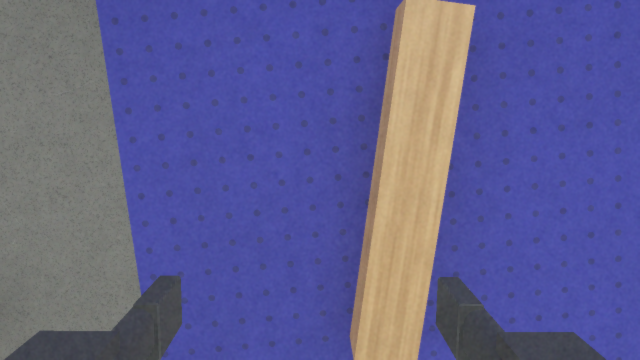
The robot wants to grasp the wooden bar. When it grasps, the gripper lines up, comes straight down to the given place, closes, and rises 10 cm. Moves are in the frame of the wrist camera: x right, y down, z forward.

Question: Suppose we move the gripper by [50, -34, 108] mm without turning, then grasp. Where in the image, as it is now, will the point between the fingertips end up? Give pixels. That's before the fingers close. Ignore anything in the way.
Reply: [404, 189]

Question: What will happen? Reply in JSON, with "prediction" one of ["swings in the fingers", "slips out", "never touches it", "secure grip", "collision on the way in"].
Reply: {"prediction": "secure grip"}
